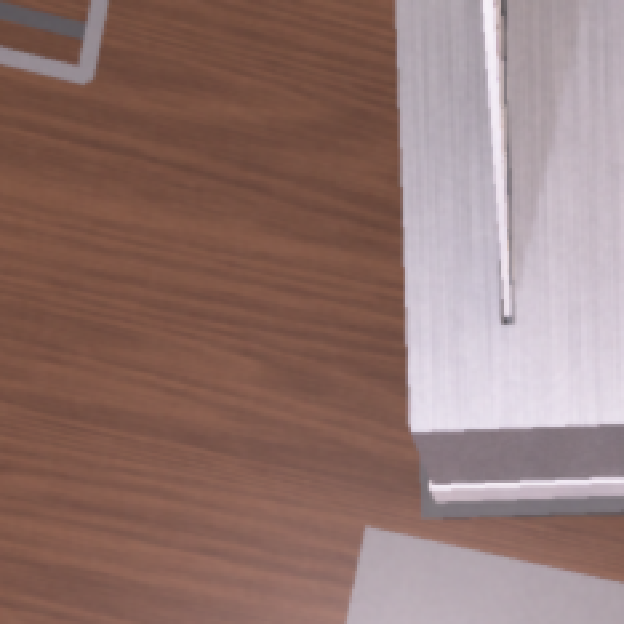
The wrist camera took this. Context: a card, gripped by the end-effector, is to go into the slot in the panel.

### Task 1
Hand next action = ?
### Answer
It's lined up and straight, so guide it straight in.
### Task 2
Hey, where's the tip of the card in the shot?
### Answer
[502, 122]
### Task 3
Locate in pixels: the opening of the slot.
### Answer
[502, 129]
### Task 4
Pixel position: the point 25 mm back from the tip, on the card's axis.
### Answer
[496, 23]
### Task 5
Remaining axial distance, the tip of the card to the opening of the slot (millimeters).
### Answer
2.7 mm
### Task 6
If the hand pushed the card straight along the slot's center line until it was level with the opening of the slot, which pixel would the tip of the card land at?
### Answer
[502, 131]
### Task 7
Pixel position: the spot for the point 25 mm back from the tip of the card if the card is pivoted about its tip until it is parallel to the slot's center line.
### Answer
[496, 22]
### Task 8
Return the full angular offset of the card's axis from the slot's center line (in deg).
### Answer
0°
